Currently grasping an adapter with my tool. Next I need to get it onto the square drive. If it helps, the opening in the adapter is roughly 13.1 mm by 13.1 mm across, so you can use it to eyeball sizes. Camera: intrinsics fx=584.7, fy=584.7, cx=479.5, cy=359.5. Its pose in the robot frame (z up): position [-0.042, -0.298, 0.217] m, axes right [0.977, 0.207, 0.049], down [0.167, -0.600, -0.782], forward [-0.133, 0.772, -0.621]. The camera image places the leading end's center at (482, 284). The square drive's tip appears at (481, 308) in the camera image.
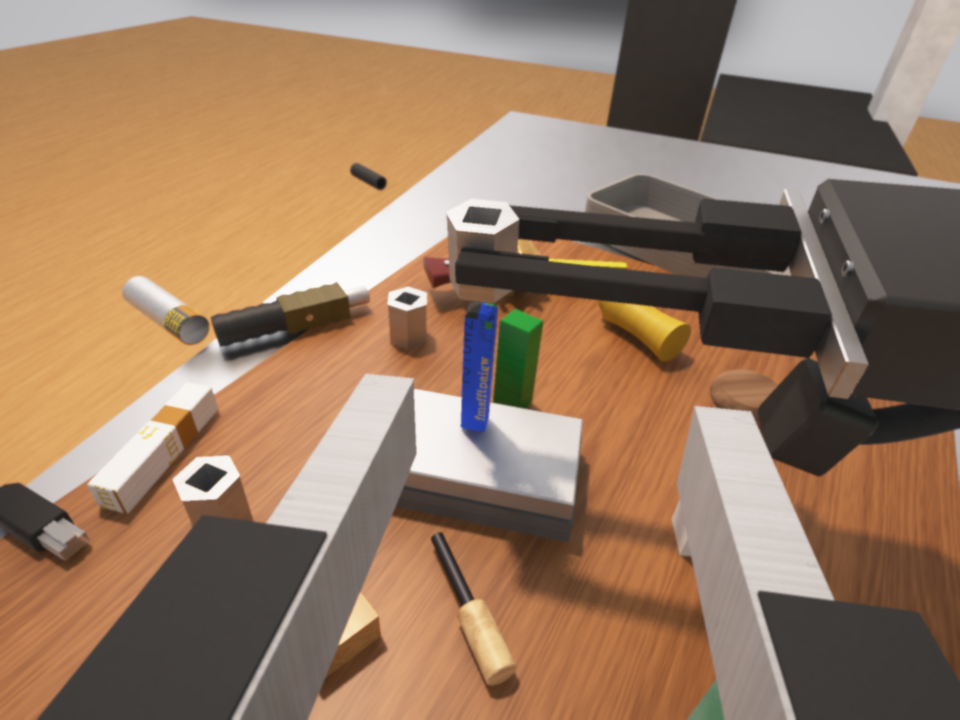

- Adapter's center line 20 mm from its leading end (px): (482, 241)
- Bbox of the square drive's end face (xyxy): [467, 299, 496, 316]
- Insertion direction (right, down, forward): [-0.05, 0.78, 0.62]
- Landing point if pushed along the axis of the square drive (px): (481, 313)
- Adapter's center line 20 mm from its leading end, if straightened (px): (485, 239)
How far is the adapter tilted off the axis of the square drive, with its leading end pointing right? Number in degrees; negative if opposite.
3
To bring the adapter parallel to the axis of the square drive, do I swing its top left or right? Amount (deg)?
3° right
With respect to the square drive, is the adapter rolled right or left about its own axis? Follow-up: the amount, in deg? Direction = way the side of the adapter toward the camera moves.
0°
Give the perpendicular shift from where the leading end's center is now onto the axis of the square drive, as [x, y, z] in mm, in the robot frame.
[-0.6, 4.6, 0.0]
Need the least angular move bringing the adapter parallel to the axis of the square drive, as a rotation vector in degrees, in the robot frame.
[-5, 2, 0]
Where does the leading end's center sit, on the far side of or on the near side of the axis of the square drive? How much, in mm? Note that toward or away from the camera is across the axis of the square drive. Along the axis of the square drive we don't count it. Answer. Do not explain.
4.6 mm to the near side
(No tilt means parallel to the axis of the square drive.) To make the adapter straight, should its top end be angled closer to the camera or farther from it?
It should be angled farther from the camera.
